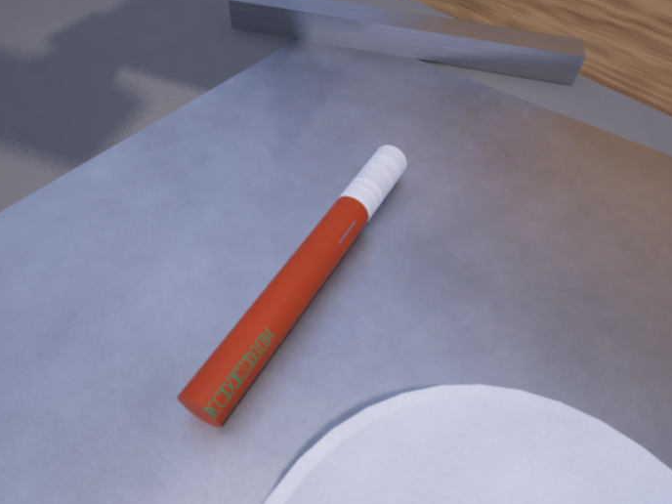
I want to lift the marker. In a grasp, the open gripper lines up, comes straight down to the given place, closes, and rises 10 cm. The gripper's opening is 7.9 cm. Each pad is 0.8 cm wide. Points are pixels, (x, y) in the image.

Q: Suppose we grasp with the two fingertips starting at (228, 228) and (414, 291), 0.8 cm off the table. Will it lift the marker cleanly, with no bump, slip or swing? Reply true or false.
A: true
